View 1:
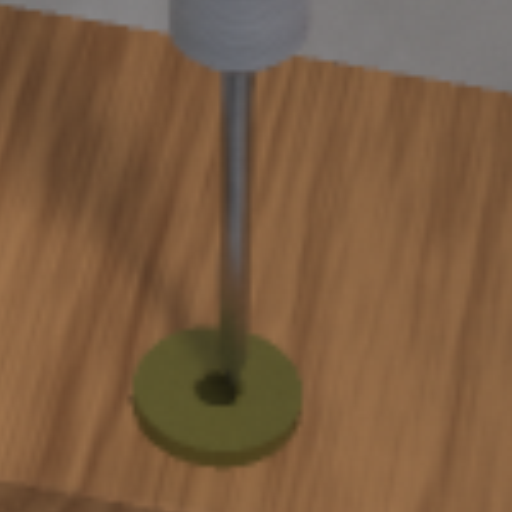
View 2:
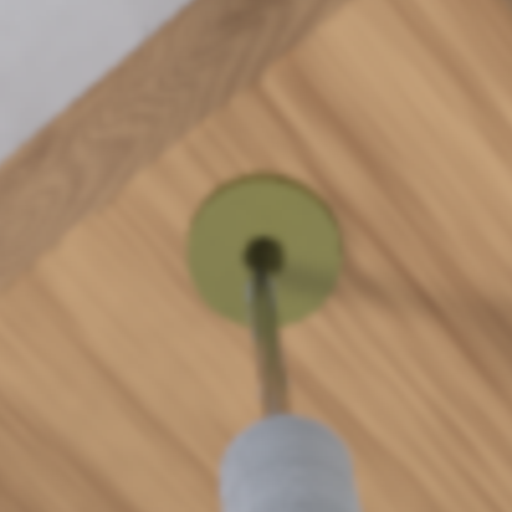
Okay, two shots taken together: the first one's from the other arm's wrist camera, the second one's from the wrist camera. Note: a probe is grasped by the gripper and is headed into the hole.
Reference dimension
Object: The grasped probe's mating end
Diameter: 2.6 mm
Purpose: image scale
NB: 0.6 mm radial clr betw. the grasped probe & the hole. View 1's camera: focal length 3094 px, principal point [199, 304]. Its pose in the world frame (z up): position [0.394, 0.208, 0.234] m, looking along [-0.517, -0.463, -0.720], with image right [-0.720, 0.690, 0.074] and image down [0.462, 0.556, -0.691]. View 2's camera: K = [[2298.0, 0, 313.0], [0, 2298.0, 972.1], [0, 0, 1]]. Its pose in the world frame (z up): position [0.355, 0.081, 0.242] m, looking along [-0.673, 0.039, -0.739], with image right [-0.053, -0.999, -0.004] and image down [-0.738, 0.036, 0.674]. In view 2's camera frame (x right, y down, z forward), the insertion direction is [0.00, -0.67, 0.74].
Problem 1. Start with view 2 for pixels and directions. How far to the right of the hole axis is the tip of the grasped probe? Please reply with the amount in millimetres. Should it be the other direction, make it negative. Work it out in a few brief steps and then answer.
Leading end at [256, 268], hole at [264, 257]
Gap along the axis ≈ 0.2 mm
Pushed straight in, it lands at [256, 267]
Its miss has a component of 6.8 px left
Scale that way ≈ 10.76 px/mm
Offset = 6.8 / 10.76 = 0.6 mm
So: -0.6
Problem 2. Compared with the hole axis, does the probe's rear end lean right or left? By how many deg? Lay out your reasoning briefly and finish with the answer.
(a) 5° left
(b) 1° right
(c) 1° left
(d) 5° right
Leading end at [256, 268]
30 mm back along its center line: [278, 422]
If it were straight, that would be at [248, 429]
The difference has a component of 29.6 px right
At about 12.0 px/mm, that's 29.6 / 12.0 = 2.5 mm
Its rear end leans asin(2.5 / 30) = 5° that way, so its leading end points left
So: d
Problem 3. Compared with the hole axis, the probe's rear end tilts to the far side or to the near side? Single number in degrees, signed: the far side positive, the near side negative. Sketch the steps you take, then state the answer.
If it were straight, the probe would be seen about 25° from end-on
It's seen about 24° from end-on
Its rear end leans 25 - 24 = 1° to the near side, so its leading end points to the far side
So: -1
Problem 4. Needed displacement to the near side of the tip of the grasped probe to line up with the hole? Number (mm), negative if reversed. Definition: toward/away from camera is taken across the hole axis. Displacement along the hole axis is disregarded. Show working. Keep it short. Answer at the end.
View 2: leading end at [256, 268], hole at [264, 257]
View 1: leading end at [232, 385], hole at [218, 387]
Let g be the gap along the axis, d the offset away from view 2's camera, and s the offset to the right in view 2
s ≈ -0.6 mm
In view 2 it looks 1.0 mm out along the axis: 0.42 g + 0.91 d = 1.0
In view 1 it looks 0.3 mm out along the axis: 0.68 g + 0.5 d + 0.54 s = 0.3
Solving: g = 0.2 mm, d = 1.0 mm
So: +1.0
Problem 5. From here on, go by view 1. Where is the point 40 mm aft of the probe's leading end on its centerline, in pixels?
[239, 16]
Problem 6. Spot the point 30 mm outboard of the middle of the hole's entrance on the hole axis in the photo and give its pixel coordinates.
[248, 132]
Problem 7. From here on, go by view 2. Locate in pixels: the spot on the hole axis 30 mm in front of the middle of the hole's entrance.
[256, 417]
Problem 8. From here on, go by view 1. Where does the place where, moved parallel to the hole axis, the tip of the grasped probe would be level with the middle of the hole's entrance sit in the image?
[232, 387]
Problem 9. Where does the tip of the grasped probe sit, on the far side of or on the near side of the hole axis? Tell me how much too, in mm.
Far side, 0.3 mm
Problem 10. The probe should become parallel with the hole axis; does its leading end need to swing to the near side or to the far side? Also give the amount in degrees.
Far side, 3°
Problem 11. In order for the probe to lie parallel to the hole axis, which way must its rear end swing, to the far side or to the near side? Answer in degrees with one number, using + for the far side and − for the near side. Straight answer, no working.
-3
